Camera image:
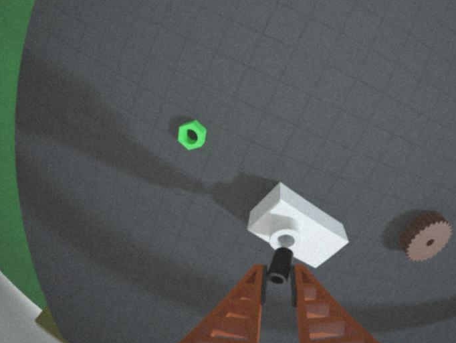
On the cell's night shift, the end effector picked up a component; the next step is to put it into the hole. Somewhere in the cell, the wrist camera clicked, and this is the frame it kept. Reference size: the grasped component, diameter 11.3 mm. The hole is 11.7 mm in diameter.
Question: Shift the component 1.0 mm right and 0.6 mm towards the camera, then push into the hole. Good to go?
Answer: No. Swing the component's tail end 12° right, pivoting on its leading end. Then make that move, and slide it straight in.
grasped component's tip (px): (284, 253)
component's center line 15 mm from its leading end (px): (278, 271)
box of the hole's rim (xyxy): [275, 234, 295, 247]
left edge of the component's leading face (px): (274, 252)
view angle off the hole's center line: 42°
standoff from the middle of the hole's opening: 10.5 mm
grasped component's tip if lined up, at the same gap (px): (285, 252)
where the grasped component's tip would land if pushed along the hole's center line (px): (283, 242)
